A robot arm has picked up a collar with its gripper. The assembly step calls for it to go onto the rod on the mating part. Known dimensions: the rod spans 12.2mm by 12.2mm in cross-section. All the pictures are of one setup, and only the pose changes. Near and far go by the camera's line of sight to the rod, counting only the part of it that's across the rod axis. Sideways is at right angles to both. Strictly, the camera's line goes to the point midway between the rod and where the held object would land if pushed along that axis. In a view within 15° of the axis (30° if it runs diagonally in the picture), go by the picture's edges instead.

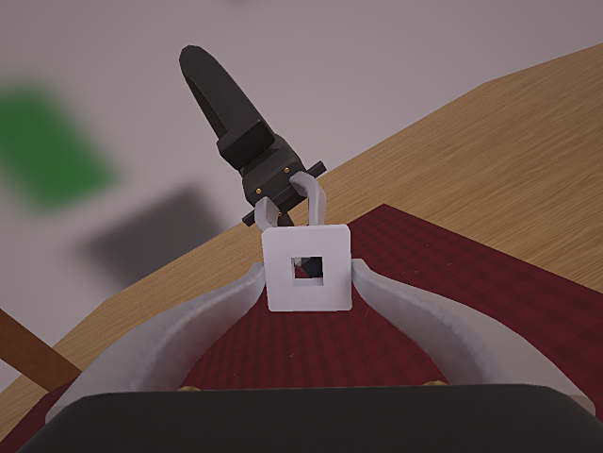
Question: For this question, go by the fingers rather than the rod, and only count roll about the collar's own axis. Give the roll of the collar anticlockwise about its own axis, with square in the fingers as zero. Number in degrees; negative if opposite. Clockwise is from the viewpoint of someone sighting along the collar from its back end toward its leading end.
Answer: +1
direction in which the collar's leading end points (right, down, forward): [0.08, -0.20, 0.98]

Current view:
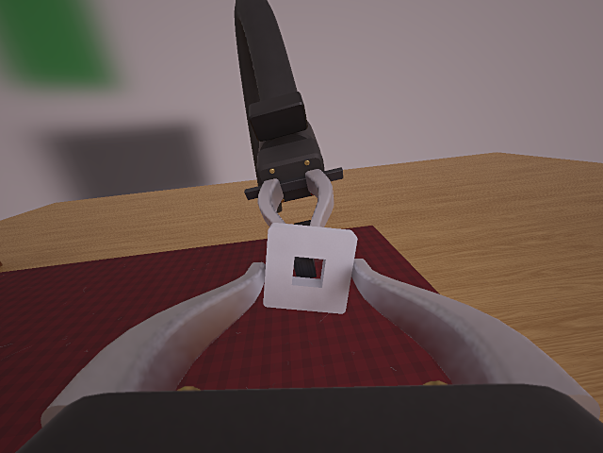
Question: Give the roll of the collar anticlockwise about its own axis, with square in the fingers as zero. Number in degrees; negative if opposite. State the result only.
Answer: -8
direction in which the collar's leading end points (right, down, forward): [0.01, -0.24, 0.97]

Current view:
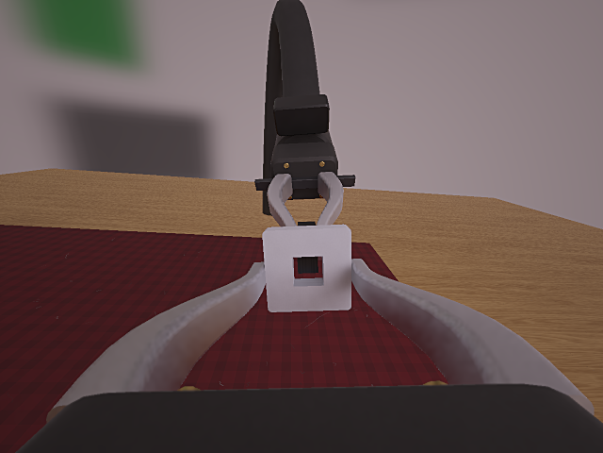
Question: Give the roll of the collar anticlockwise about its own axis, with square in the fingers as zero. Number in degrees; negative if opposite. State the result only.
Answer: 0
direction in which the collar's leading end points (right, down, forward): [0.02, -0.18, 0.98]

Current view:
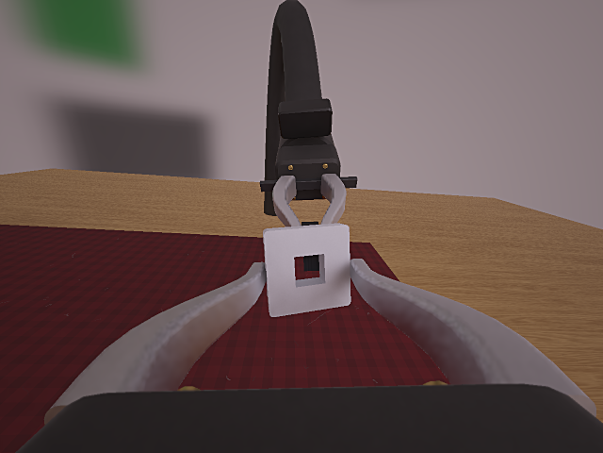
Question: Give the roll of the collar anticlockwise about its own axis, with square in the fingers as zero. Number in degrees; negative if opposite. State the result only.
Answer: 0
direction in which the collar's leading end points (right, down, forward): [-0.22, -0.11, 0.97]

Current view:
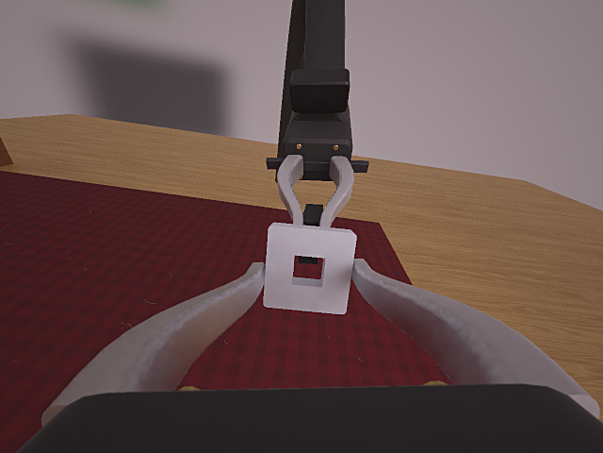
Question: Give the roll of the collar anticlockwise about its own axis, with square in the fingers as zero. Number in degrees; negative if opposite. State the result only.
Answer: -8
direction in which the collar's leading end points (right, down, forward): [0.02, -0.18, 0.98]

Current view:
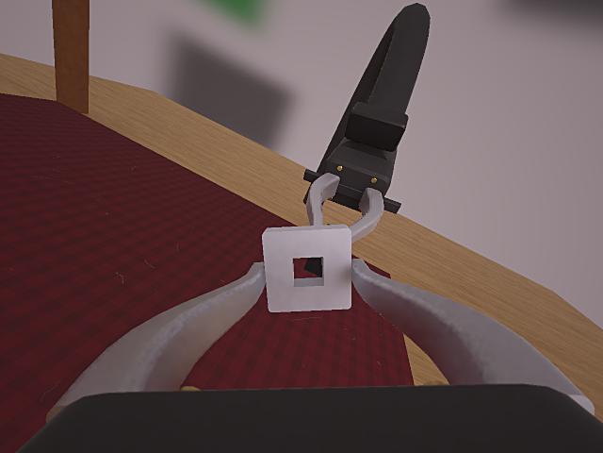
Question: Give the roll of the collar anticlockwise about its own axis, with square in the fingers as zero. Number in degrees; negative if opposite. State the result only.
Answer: 0
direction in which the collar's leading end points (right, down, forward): [-0.01, -0.22, 0.98]

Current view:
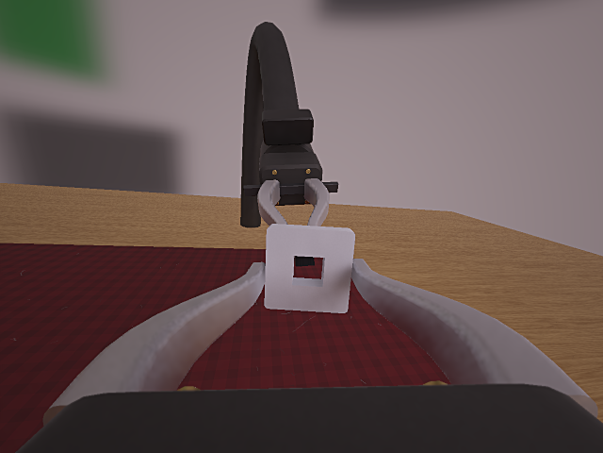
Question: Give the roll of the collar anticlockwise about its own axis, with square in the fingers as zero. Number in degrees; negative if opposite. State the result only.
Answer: -6
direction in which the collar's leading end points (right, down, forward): [0.02, -0.18, 0.98]
